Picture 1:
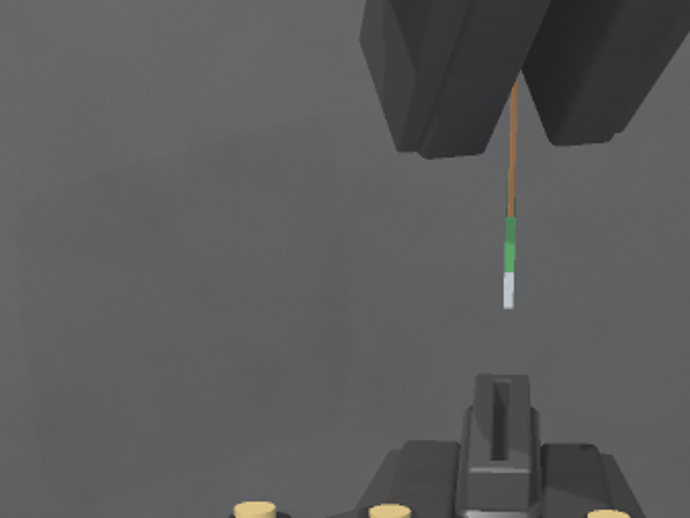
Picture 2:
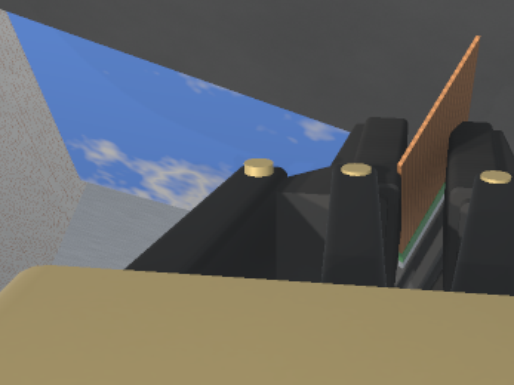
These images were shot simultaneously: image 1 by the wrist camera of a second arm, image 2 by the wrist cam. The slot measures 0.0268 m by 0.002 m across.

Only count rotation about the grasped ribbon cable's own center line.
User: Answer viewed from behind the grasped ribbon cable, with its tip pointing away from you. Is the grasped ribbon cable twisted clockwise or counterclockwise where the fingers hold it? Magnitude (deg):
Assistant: Clockwise, 26 degrees
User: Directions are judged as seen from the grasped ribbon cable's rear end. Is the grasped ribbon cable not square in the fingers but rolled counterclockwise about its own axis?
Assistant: No
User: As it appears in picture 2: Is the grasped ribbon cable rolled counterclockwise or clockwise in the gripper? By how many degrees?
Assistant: Clockwise, 26 degrees
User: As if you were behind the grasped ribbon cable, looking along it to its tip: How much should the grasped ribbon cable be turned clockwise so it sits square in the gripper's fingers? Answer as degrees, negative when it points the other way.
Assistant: -26
